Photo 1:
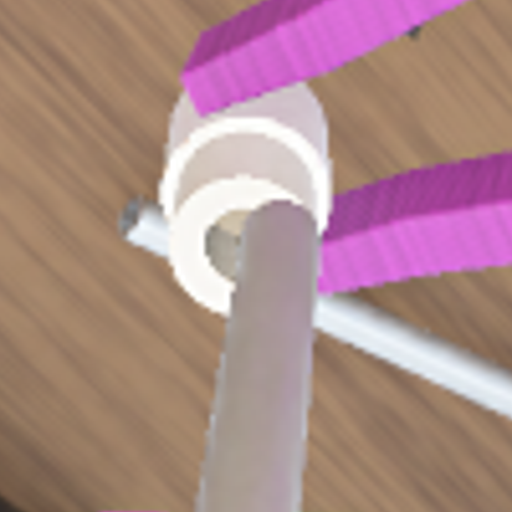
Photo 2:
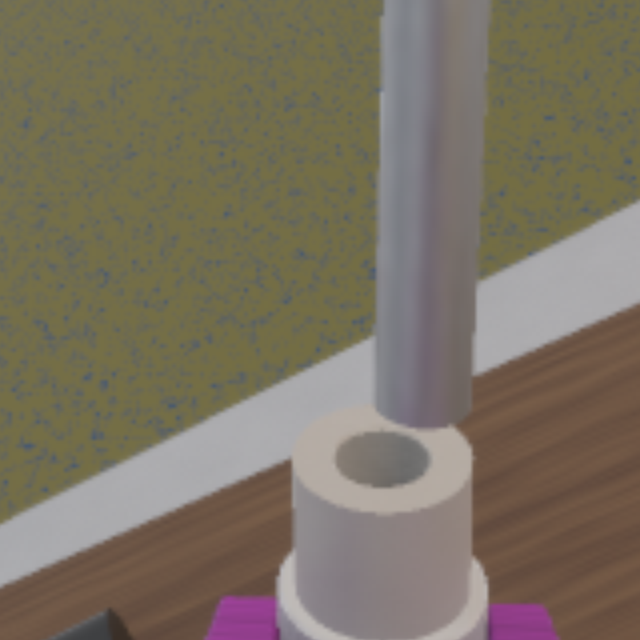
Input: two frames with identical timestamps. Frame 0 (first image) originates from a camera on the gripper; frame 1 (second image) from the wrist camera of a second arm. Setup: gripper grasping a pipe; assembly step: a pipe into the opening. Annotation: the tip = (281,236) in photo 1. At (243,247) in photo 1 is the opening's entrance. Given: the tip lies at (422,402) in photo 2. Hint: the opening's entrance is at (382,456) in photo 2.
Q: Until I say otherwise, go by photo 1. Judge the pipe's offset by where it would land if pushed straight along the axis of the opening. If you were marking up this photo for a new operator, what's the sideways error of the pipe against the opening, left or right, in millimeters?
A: Right, 3.8 mm
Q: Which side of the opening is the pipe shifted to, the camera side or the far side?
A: The camera side, 5.4 mm.
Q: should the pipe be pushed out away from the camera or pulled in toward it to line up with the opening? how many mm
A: pushed out away from the camera, 5.4 mm
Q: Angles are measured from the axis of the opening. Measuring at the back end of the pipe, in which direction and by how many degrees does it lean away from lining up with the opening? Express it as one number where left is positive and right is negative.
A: +3°
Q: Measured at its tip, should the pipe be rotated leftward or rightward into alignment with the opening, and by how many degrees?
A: Leftward, 3°
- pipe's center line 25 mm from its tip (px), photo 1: (267,349)
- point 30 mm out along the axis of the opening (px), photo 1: (237,382)
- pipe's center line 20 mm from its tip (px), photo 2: (430,176)
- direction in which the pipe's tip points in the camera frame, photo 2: [0.00, 0.95, 0.31]
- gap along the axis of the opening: 9.4 mm
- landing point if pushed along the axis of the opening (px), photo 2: (421,499)
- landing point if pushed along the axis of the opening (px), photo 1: (281,199)
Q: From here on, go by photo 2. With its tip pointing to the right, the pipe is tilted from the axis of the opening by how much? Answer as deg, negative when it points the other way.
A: -1
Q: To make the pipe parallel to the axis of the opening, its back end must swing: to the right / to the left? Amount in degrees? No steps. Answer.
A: 1° left
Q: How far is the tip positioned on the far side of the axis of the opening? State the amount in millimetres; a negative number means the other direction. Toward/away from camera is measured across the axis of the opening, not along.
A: -5.7
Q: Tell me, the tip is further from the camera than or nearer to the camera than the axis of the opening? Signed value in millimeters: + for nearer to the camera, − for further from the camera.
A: 5.7
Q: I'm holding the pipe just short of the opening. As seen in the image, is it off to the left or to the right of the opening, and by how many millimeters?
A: To the right, 3.3 mm
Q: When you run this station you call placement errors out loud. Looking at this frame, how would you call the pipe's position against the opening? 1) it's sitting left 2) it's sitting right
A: 2
